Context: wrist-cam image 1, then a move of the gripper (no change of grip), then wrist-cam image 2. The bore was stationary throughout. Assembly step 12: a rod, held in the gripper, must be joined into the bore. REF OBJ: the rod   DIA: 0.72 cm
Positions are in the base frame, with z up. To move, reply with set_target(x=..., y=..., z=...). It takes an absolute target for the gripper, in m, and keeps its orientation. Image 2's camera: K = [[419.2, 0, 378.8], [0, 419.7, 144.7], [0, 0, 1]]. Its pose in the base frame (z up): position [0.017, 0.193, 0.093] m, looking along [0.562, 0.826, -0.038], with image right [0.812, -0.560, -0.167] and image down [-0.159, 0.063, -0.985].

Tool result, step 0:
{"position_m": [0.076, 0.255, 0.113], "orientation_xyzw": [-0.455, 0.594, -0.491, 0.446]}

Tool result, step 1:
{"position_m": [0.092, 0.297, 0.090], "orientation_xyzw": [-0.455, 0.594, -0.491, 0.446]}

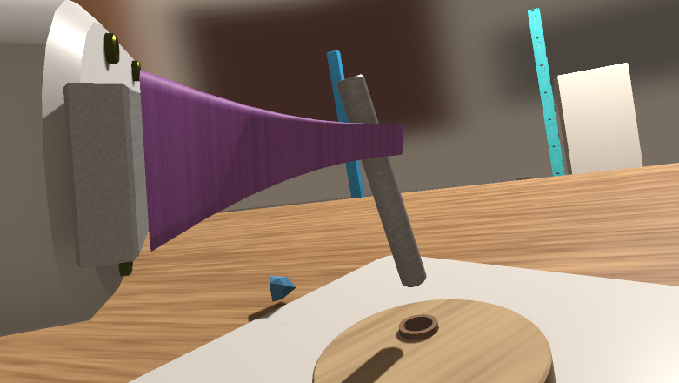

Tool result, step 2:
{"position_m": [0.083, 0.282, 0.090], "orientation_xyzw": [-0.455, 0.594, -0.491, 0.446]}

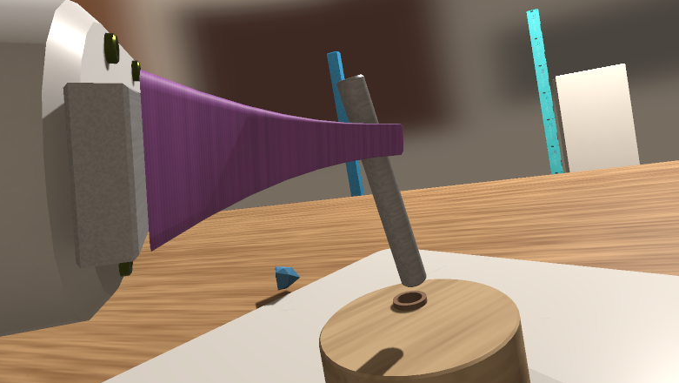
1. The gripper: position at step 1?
[0.092, 0.297, 0.090]
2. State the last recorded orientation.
[-0.455, 0.594, -0.491, 0.446]
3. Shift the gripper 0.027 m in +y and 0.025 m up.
set_target(x=0.083, y=0.309, z=0.115)
